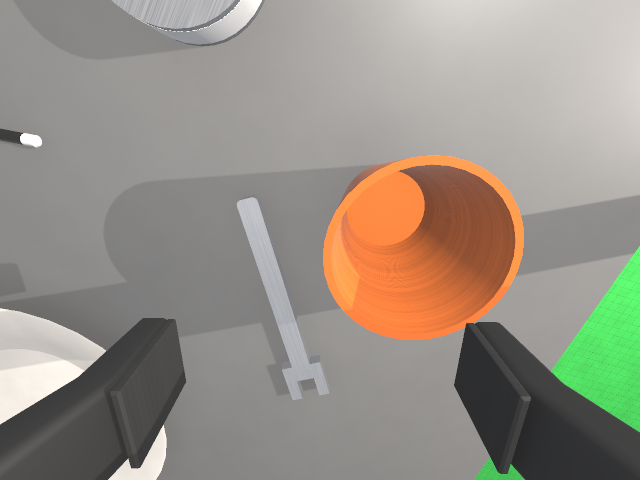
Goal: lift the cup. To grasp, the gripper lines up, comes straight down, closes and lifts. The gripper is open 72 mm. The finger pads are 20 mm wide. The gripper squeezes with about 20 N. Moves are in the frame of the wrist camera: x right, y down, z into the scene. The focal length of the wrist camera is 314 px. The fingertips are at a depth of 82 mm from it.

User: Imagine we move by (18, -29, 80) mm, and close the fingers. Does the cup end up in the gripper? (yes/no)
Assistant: yes

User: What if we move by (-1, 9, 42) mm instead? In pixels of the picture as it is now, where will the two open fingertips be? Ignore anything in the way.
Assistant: (226, 336) and (410, 338)

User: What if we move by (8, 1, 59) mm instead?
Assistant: (258, 307) and (419, 309)

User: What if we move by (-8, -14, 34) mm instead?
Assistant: (200, 280) and (396, 283)

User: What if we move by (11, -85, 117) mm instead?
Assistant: (280, 150) and (394, 151)

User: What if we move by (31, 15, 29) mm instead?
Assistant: (305, 363) and (510, 366)

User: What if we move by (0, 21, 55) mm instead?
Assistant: (237, 353) and (402, 355)

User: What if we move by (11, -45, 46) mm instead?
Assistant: (259, 199) and (437, 201)

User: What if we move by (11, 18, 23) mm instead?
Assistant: (246, 382) and (462, 384)
